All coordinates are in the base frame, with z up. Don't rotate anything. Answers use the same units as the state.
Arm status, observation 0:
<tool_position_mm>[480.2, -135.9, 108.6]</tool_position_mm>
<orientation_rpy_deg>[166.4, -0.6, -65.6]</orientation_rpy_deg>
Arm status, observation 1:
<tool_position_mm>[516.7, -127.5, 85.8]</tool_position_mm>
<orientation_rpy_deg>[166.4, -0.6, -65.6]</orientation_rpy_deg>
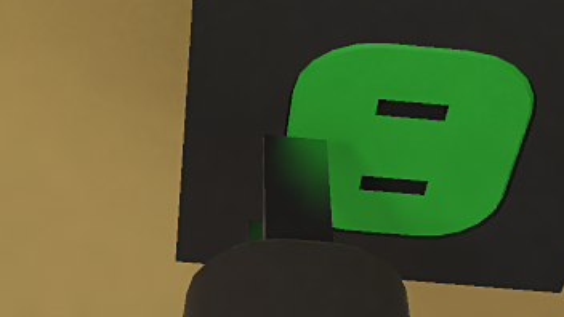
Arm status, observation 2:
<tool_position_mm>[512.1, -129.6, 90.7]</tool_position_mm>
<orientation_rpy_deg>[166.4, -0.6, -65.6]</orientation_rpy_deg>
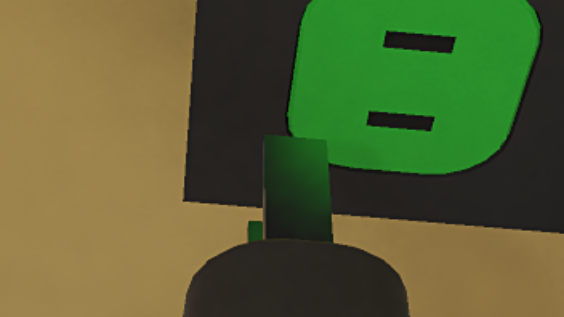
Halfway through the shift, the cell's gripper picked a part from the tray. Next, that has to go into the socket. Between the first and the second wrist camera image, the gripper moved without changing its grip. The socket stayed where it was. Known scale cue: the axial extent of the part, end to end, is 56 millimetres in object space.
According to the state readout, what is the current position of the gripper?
[512.1, -129.6, 90.7]

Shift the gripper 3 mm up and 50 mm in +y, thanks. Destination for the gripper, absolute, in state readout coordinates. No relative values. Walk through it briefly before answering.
Now at [512.1, -129.6, 90.7]
Move by [0.0, 50.0, 3.0]
x: 512.1 + 0.0 = 512.1
y: -129.6 + 50.0 = -79.6
z: 90.7 + 3.0 = 93.7
Answer: [512.1, -79.6, 93.7]

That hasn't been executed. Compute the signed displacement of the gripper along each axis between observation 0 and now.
[31.9, 6.3, -17.9]
